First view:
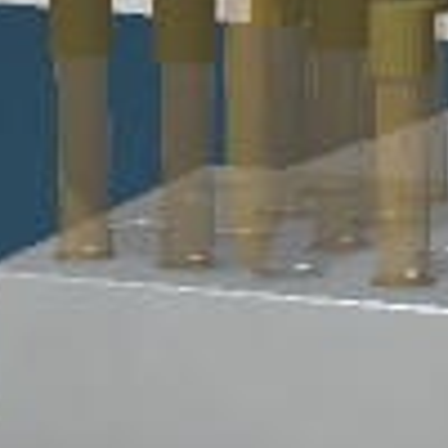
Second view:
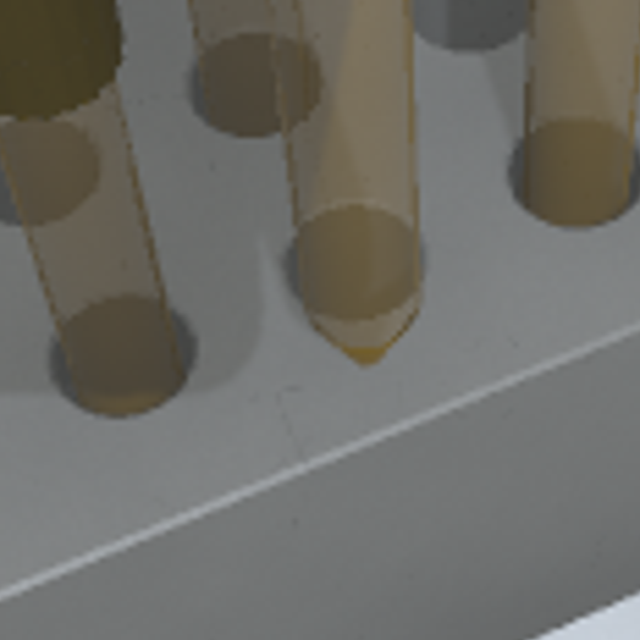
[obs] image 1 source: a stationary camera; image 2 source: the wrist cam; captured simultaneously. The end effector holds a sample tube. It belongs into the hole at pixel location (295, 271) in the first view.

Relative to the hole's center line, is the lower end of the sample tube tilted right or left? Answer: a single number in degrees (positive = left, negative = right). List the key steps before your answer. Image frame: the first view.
Lower end at x=253, y=271
50 mm back along its center line: x=250, y=16
If it were straight, that would be at x=249, y=16
The difference has a component of 0.5 px right
At about 5.23 px/mm, that's 0.5 / 5.23 = 0.1 mm
Its top leans asin(0.1 / 50) = 0° that way
Answer: 0
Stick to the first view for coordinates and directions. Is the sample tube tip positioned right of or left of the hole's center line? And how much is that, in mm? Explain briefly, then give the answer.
Lower end at x=253, y=271, hole at x=295, y=271
Gap along the axis ≈ 2.4 mm
Pushed straight in, it lands at x=254, y=283
Its miss has a component of 42.0 px left
Scale that way ≈ 5.14 px/mm
Offset = 42.0 / 5.14 = 8.2 mm
Answer: 8.2 mm left
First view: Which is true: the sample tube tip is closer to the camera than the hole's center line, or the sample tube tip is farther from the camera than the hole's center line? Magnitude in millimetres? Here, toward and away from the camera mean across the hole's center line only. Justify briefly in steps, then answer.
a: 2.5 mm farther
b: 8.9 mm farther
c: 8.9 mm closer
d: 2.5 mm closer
The first view: lower end at x=253, y=271, hole at x=295, y=271
The second view: lower end at x=366, y=354, hole at x=353, y=258
Let g be the gap along the axis, d the offset away from the first view's camera, and s the offset to the right in the first view
s ≈ -8.2 mm
In the first view it looks 0.2 mm out along the axis: 0.97 g + 0.24 d = 0.2
In the second view it looks 0.4 mm across the axis (right is positive): -0.7 d + 0.71 s = 0.4
Solving: g = 2.4 mm, d = -8.9 mm
Answer: c
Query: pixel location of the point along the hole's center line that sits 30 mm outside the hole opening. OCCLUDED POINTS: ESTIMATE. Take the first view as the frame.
x=293, y=121
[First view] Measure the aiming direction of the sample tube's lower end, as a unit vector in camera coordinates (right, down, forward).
[0.01, 1.00, 0.09]
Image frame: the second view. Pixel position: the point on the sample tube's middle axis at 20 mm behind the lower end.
x=356, y=221
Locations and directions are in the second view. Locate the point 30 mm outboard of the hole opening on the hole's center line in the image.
x=334, y=41
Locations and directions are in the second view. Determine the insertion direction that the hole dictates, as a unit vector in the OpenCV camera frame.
[0.02, 0.43, 0.90]
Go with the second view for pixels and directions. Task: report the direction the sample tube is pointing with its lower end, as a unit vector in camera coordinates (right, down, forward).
[0.02, 0.43, 0.90]
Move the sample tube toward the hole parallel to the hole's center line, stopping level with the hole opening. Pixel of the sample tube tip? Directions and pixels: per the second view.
x=368, y=369
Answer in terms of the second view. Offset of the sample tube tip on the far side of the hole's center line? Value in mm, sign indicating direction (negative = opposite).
-12.0
